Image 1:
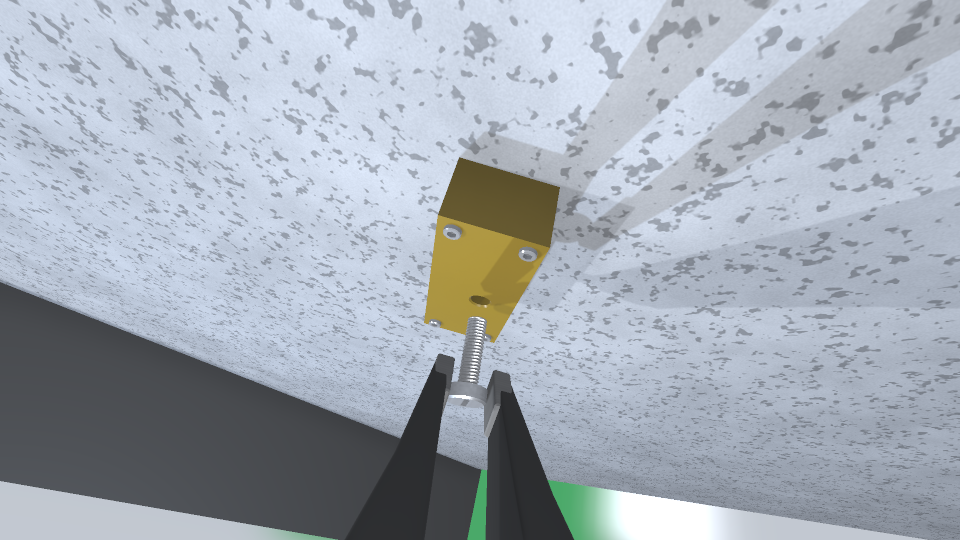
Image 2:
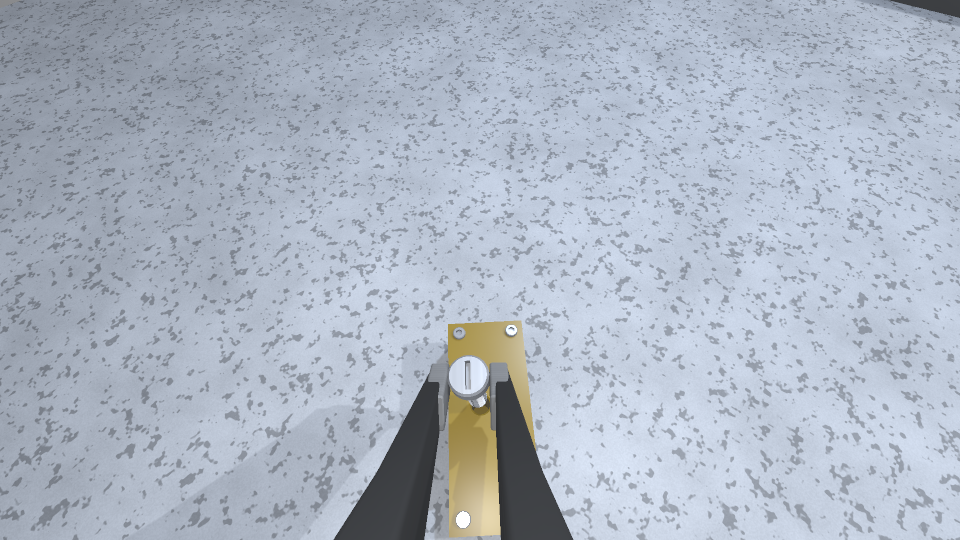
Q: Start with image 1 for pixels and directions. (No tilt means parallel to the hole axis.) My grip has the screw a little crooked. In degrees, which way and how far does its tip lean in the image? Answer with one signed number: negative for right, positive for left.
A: 5.1°
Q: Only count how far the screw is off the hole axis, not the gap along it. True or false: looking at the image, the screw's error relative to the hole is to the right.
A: True
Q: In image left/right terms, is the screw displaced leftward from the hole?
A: No
